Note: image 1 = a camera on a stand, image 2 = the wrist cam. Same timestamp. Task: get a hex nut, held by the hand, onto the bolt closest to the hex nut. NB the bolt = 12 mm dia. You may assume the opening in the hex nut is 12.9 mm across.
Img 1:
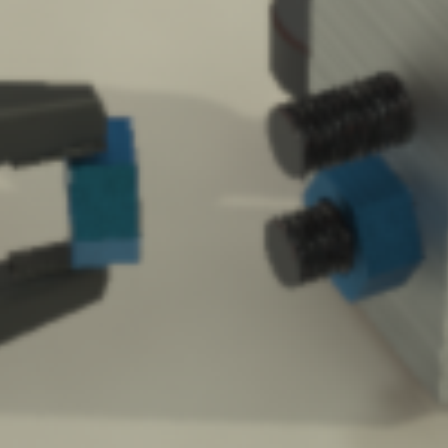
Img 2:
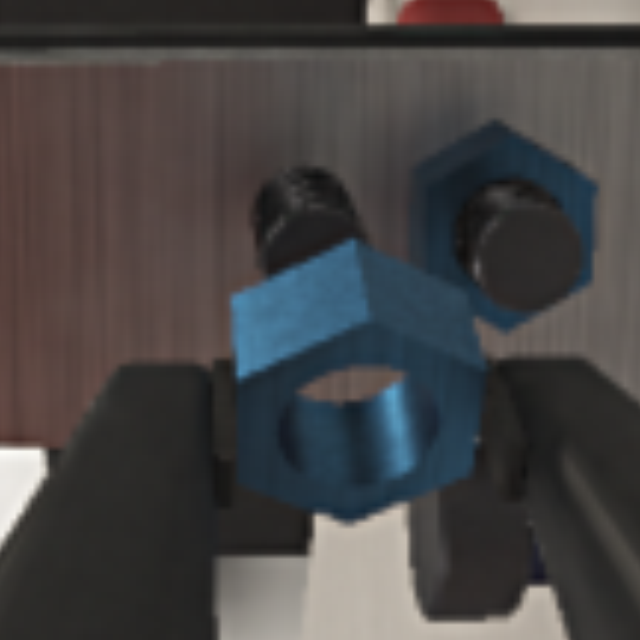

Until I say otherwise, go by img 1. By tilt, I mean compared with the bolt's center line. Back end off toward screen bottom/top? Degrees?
Toward screen top, 13°
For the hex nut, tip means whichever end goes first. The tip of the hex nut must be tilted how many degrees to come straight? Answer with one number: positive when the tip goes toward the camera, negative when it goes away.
-17°
